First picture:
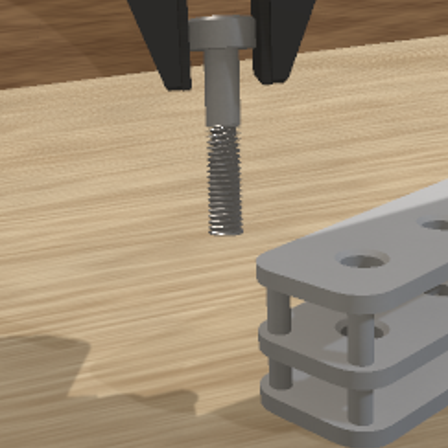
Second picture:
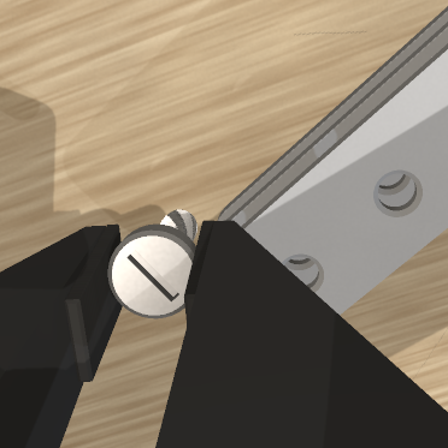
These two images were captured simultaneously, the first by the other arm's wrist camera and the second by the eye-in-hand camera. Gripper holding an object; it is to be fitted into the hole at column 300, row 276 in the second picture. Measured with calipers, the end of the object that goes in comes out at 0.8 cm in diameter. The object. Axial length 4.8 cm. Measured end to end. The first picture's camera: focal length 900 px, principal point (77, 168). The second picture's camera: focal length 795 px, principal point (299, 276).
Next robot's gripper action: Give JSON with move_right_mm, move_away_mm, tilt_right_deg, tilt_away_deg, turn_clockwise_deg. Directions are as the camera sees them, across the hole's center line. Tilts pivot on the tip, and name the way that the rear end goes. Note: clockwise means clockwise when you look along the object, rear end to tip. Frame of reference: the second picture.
{"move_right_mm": 28.6, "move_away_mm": 10.0, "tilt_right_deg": 0, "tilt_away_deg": 11, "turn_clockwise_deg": 0}
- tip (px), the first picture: (225, 233)
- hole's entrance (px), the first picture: (361, 257)
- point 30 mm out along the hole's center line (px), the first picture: (361, 117)
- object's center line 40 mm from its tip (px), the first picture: (221, 55)
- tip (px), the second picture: (180, 226)
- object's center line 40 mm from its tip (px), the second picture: (159, 265)
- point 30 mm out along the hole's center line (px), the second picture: (304, 337)
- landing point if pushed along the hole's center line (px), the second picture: (181, 223)
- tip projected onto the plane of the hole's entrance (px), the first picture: (226, 242)
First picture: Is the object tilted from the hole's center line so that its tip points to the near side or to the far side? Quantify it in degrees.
near side, 11°
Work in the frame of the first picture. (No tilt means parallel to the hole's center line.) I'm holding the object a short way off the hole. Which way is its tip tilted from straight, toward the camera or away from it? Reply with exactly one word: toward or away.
toward
